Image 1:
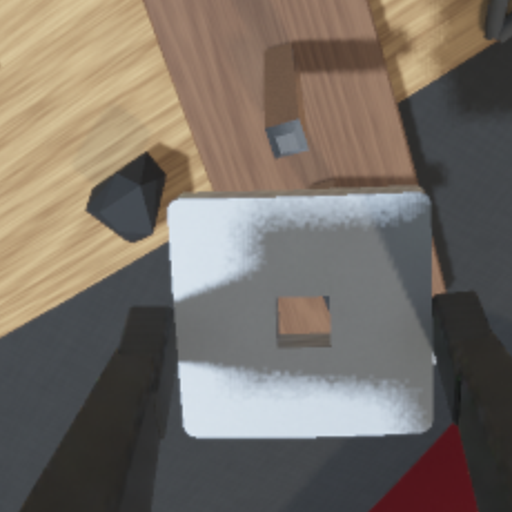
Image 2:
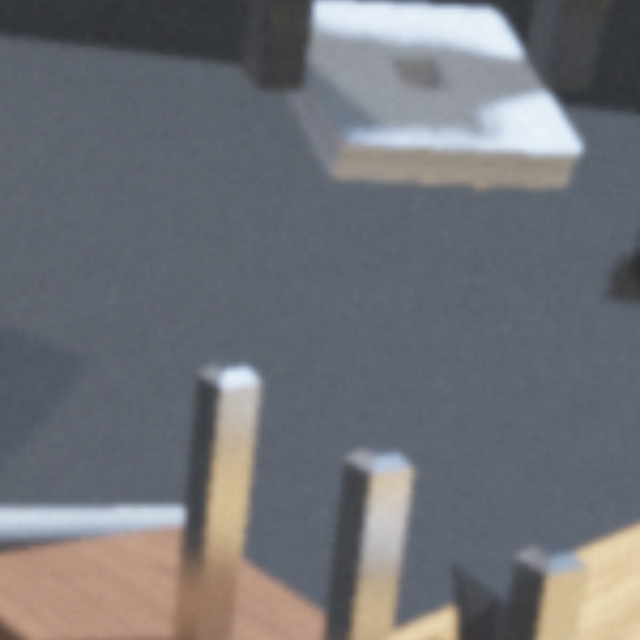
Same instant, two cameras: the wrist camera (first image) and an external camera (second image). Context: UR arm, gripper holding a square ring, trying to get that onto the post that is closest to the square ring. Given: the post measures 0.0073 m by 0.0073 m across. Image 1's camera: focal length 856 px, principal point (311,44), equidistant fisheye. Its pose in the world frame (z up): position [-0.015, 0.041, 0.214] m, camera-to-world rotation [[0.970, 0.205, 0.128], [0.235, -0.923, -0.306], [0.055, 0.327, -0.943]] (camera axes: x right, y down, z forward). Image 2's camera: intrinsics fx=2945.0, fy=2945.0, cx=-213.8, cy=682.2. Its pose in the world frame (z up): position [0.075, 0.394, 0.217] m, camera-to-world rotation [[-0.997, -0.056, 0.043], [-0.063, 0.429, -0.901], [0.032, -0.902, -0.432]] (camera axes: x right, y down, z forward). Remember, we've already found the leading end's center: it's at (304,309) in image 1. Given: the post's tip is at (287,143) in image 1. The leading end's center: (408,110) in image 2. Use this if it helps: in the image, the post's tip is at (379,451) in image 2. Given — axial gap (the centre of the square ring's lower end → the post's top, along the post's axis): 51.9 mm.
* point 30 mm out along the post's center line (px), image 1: (292,219)
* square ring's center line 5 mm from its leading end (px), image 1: (303,319)
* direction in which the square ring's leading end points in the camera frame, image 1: [0.03, 0.00, 1.00]
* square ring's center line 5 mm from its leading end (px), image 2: (419,81)
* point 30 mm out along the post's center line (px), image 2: (403,262)
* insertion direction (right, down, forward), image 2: [-0.03, 0.90, 0.43]
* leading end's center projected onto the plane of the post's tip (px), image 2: (366,445)
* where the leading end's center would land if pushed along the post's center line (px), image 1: (292,155)
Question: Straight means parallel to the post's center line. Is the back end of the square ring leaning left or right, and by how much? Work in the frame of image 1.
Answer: Left, 3.6°
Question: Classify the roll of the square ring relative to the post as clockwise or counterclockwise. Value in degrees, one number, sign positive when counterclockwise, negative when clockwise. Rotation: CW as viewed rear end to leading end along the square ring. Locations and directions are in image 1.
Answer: -14.1
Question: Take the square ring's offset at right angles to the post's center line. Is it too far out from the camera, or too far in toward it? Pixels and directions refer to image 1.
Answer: Too far out from the camera, 3 mm.
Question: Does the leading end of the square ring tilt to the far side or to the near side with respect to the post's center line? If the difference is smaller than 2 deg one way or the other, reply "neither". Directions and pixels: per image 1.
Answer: far side
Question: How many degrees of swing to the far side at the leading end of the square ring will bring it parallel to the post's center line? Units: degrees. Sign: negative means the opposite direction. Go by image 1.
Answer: -19.2
